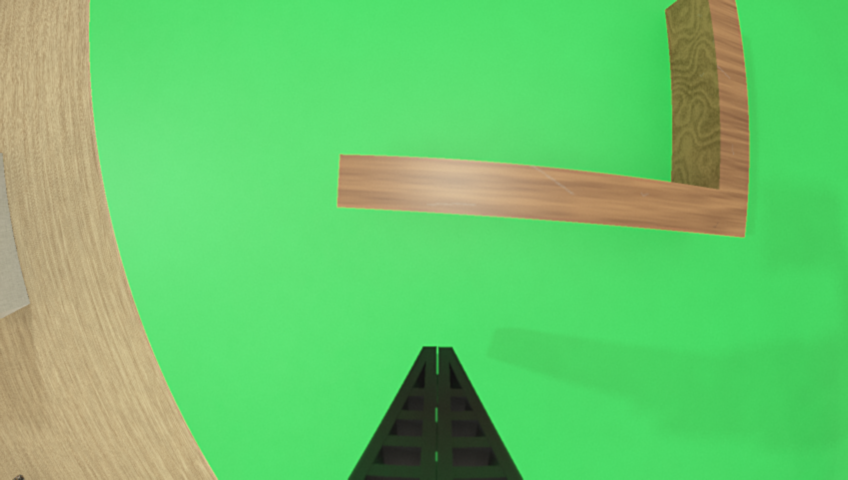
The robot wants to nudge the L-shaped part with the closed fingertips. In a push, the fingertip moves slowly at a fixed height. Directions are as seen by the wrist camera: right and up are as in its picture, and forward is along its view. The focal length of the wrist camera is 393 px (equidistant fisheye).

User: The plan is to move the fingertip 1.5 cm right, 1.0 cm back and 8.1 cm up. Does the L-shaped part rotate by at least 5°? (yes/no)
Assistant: yes

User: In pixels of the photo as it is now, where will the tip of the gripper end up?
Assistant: [490, 84]

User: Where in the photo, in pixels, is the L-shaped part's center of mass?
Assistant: [624, 151]

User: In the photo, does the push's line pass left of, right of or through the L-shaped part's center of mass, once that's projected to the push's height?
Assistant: Left of it

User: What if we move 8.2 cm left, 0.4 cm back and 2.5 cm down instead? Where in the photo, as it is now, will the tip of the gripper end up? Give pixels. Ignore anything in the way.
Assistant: [199, 417]
